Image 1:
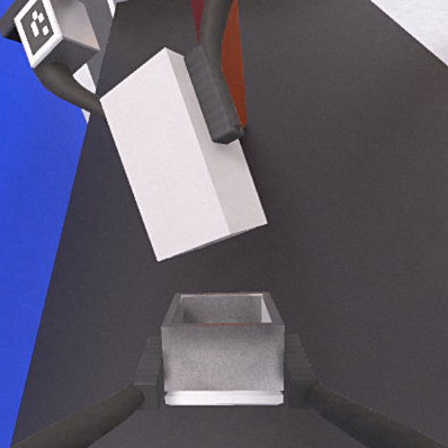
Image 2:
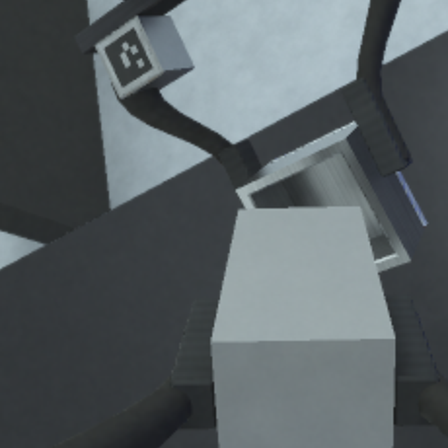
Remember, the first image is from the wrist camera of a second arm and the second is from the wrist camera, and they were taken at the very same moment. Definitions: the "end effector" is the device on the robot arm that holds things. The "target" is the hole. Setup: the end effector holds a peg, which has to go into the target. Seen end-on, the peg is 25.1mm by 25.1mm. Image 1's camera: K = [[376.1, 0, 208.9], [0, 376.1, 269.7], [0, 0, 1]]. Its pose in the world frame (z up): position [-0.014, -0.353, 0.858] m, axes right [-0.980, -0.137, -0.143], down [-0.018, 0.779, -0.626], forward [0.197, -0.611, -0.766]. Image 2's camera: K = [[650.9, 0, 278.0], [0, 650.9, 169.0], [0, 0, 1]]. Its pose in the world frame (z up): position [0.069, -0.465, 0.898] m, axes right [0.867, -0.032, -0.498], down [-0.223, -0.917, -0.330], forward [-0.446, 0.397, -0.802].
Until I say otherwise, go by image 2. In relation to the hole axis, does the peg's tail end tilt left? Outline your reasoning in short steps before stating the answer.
Tip at (300, 262)
30 mm back along its center line: (302, 342)
If it were straight, that would be at (242, 339)
The difference has a component of 58.2 px right
At about 5.57 px/mm, that's 58.2 / 5.57 = 10.4 mm
Its tail end leans asin(10.4 / 30) = 20° that way, so its tip points left
Answer: no
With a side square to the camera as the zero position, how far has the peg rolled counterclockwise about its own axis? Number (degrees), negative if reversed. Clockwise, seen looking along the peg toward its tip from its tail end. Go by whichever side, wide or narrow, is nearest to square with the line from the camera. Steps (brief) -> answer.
Across its tip, its midline runs from (241, 263) to (359, 261)
Square to the camera, that would run from (241, 263) to (359, 261)
So it's rolled about 0°
Answer: 0
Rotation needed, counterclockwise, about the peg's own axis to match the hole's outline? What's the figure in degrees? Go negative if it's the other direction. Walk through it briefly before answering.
Across its tip, its midline runs from (241, 263) to (359, 261)
Matched to the hole, that would run from (250, 288) to (352, 235)
So it's rolled about 29° clockwise
Answer: 29
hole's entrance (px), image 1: (222, 307)
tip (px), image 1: (214, 241)
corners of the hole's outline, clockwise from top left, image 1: (182, 295), (261, 294), (272, 321), (172, 323)
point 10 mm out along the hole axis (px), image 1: (221, 275)
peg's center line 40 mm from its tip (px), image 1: (169, 112)
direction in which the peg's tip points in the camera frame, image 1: [0.33, 0.94, 0.04]
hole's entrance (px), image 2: (320, 224)
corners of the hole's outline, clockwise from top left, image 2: (249, 195), (340, 153), (394, 254), (301, 287)
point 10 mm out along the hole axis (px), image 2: (306, 241)
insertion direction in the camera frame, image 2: [0.37, -0.32, 0.87]
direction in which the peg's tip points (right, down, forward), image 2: [0.02, -0.32, 0.95]
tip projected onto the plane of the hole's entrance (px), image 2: (328, 225)
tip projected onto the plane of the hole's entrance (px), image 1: (215, 306)
